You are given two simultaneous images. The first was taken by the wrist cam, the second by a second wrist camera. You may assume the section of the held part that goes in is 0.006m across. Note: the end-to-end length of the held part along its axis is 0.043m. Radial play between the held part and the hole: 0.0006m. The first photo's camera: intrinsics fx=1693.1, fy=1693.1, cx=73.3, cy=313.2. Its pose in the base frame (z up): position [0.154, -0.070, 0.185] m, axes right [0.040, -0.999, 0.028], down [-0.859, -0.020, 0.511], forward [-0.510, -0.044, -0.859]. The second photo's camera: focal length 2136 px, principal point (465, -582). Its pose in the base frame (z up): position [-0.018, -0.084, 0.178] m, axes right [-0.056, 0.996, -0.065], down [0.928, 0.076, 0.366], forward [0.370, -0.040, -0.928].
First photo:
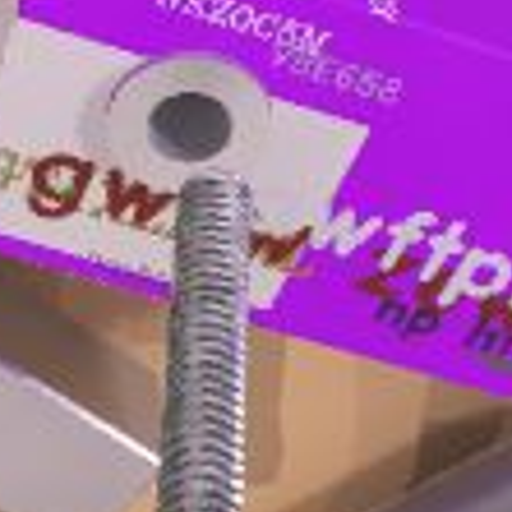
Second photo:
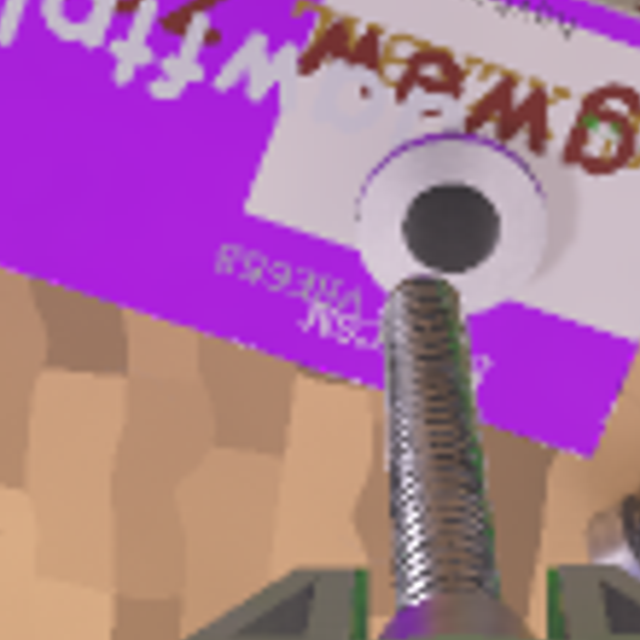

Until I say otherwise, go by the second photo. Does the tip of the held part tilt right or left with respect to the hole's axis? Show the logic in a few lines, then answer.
Tip at (423, 312)
30 mm back along its center line: (447, 584)
If it were straight, that would be at (416, 634)
The difference has a component of 30.0 px right
At about 18.11 px/mm, that's 30.0 / 18.11 = 1.7 mm
Its back end leans asin(1.7 / 30) = 3° that way, so its tip points left
Answer: Left

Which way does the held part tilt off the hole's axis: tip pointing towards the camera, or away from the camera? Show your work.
If it were straight, the held part would be seen about 33° from end-on
It's seen about 28° from end-on
Its back end leans 33 - 28 = 5° towards the camera, so its tip points away from the camera
Answer: Away
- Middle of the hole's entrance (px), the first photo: (189, 128)
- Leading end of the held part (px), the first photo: (215, 193)
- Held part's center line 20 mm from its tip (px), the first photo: (204, 384)
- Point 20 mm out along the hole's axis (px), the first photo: (192, 282)
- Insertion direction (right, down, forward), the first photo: [0.04, -0.67, 0.74]
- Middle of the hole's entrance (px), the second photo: (451, 228)
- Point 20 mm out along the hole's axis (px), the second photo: (451, 400)
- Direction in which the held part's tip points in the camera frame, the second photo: [-0.06, -0.08, 0.99]
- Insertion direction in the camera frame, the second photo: [-0.01, -0.18, 0.98]
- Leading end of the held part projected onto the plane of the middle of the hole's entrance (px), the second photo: (425, 234)
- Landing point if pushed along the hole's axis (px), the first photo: (212, 123)
